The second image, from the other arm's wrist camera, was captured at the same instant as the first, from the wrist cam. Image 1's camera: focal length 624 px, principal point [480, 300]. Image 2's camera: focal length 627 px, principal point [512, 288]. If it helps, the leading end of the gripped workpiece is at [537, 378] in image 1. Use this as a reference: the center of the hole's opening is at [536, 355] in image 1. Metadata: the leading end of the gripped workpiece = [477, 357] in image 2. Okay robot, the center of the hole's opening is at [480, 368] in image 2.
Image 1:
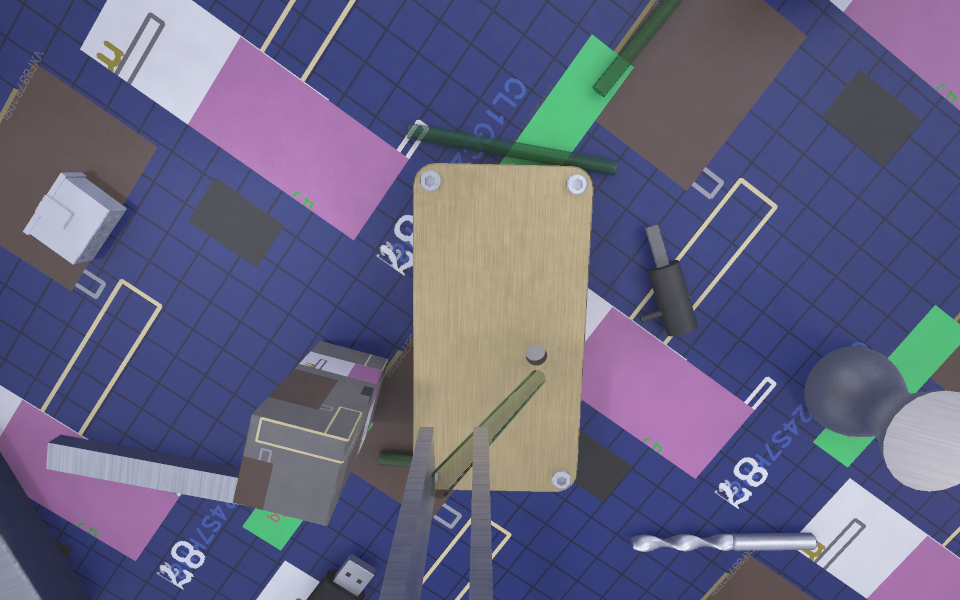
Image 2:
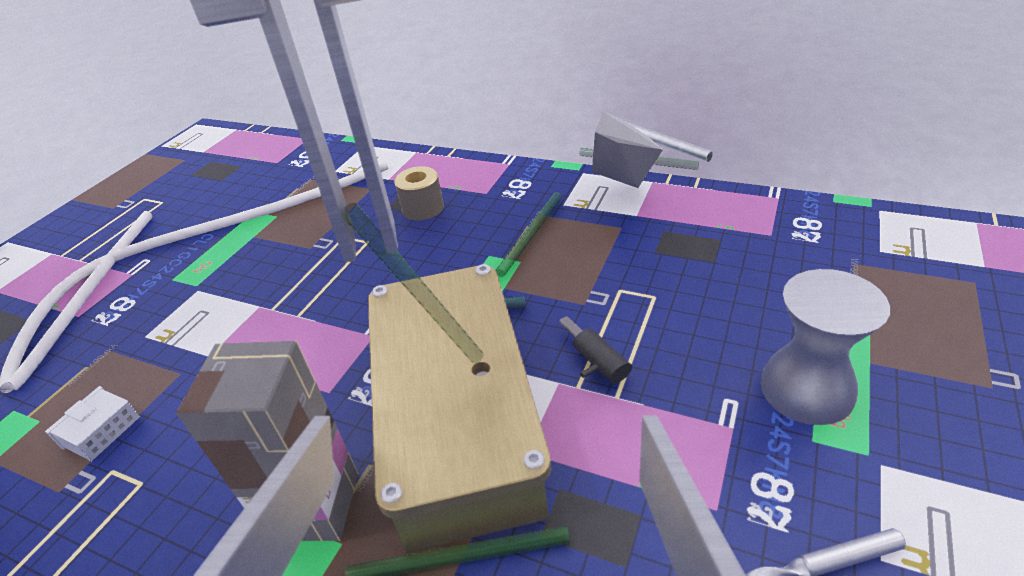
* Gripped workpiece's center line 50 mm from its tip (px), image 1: [478, 441]
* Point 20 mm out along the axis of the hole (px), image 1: [542, 375]
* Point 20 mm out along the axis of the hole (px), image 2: [473, 330]
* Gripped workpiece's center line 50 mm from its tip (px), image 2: [396, 264]
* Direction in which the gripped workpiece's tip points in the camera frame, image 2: [0.45, 0.63, 0.64]
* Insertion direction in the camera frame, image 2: [0.10, 0.75, 0.65]
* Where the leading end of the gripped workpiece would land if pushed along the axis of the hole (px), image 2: [481, 377]
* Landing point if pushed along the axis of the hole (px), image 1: [534, 367]
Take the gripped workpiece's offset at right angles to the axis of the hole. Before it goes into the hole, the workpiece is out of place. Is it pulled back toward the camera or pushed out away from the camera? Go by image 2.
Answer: Pulled back
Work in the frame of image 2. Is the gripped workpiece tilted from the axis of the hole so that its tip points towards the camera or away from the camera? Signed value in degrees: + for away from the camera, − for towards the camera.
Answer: 0.5
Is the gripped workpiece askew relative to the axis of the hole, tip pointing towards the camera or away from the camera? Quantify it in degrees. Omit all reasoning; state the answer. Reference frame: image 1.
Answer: Away, 6.4°
